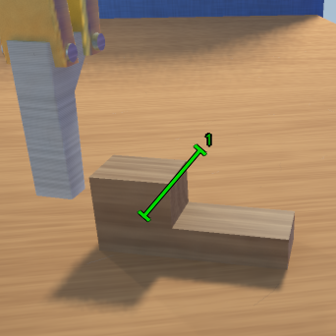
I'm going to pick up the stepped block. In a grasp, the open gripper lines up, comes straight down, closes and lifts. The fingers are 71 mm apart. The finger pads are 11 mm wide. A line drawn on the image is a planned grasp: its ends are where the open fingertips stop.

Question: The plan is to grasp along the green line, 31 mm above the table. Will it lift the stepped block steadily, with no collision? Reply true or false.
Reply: true
